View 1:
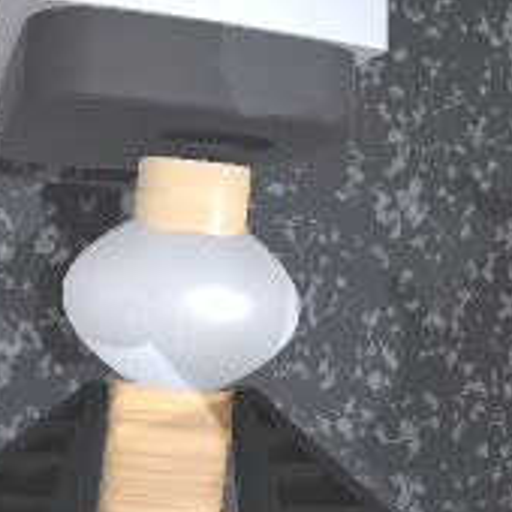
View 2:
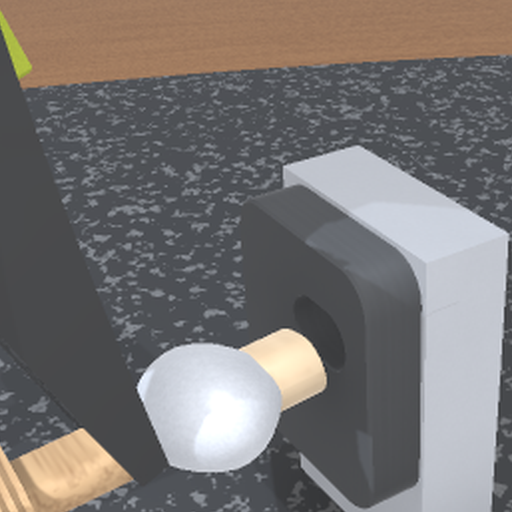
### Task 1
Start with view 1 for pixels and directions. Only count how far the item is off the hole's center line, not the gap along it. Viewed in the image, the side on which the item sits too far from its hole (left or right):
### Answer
Left
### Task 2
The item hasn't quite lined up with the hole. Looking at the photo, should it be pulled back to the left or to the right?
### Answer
It should be pulled back to the right.
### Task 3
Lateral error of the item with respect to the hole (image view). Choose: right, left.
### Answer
Left
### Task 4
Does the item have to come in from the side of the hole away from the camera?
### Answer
Yes
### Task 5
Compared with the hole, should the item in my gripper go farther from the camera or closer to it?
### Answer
It should go closer to the camera.
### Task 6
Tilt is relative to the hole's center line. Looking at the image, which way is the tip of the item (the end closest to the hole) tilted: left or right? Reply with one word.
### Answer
right
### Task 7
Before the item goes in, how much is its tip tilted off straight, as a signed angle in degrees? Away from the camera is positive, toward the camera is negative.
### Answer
-6°
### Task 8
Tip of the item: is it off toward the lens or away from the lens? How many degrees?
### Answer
Toward the lens, 6°
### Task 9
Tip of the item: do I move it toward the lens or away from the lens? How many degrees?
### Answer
Away from the lens, 6°
